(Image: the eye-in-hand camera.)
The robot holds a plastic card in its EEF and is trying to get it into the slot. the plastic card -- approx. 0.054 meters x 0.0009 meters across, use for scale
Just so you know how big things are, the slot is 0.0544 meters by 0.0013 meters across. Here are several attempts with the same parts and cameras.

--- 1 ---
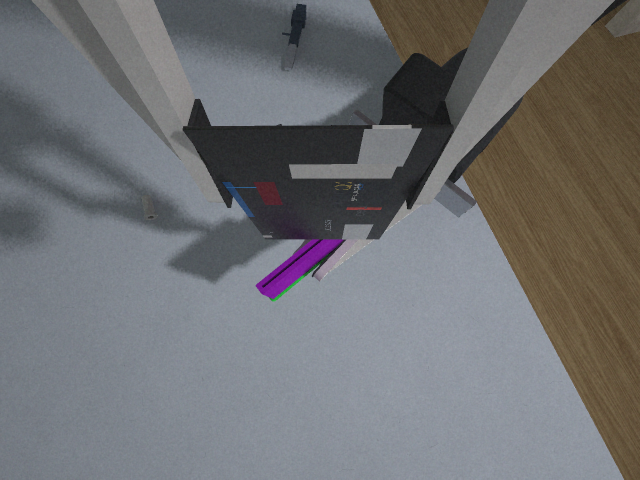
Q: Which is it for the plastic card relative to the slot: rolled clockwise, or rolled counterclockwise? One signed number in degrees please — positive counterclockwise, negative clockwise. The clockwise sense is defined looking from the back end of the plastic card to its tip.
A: -40.2
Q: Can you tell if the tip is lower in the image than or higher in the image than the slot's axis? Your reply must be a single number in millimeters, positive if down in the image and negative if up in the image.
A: -4
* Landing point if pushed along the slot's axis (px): (321, 244)

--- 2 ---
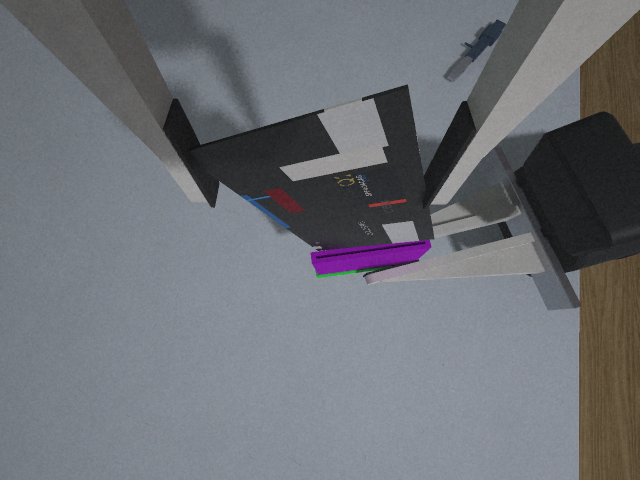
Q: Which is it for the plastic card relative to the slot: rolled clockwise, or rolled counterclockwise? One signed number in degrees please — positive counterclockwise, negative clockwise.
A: -7.3
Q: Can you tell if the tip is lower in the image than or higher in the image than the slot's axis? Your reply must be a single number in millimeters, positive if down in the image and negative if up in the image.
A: 0
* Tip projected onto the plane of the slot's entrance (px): (370, 250)

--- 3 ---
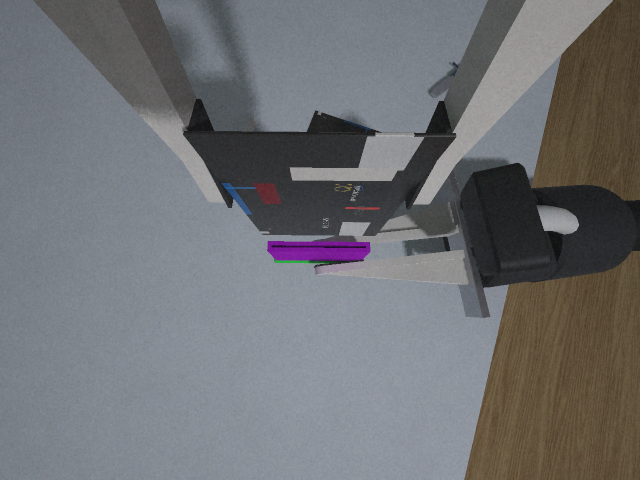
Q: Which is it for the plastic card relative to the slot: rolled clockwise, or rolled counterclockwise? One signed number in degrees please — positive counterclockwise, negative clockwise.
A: 0.0
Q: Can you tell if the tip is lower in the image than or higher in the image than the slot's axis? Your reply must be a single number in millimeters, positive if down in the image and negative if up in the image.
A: 0
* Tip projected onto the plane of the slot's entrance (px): (318, 246)

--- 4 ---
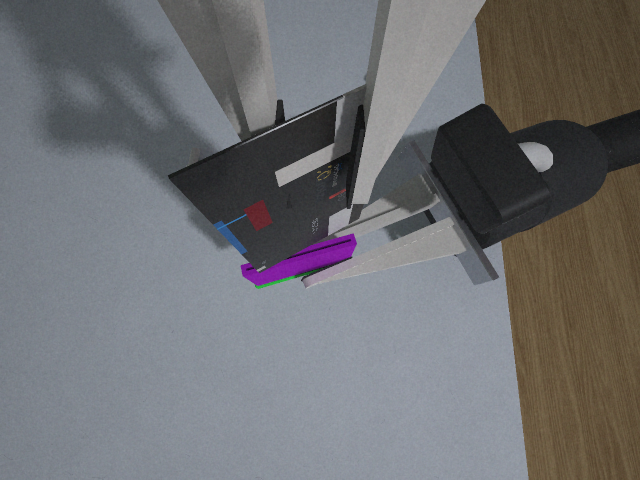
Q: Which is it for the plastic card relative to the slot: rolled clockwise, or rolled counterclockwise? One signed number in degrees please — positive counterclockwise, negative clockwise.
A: +13.5
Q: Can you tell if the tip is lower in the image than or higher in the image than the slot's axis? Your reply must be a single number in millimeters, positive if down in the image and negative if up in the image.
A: -3
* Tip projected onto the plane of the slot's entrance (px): (311, 249)

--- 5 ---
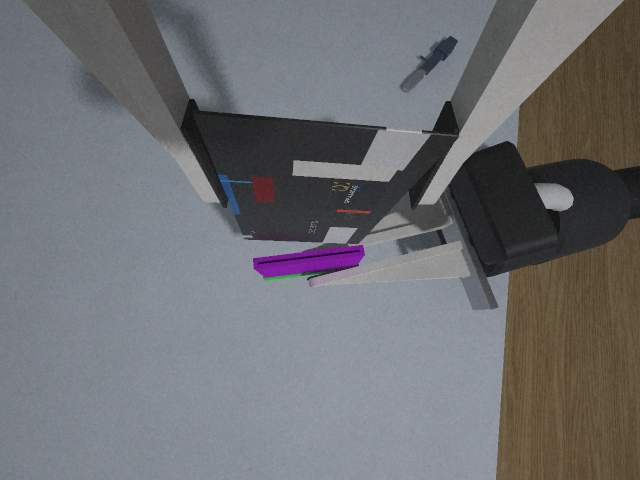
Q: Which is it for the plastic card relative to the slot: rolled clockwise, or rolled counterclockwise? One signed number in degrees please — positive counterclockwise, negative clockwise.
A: -7.6
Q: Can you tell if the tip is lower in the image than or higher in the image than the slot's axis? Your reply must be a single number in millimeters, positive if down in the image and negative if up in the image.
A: -4
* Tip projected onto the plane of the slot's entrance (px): (304, 249)
